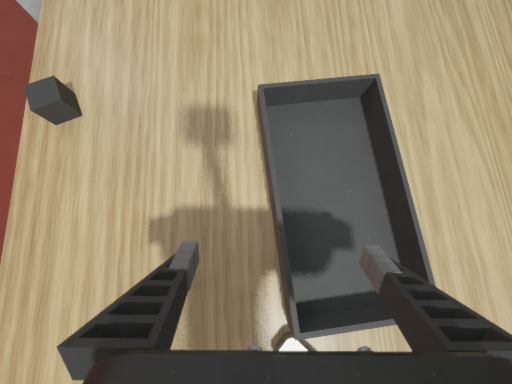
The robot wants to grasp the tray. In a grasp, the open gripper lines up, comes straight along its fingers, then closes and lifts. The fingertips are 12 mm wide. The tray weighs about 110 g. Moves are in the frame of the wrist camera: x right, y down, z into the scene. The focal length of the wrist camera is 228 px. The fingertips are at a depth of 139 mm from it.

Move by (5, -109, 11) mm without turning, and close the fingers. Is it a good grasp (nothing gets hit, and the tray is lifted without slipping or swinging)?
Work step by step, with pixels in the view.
Open fingertips: (211, 79) and (361, 85)
Their height above the table: 67 mm
Way in: clear.
Between the pads: nothing. They close 41 mm short of it.
Answer: No.

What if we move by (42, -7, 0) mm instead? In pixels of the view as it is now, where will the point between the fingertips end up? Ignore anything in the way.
(349, 242)

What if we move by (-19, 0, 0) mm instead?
(248, 252)
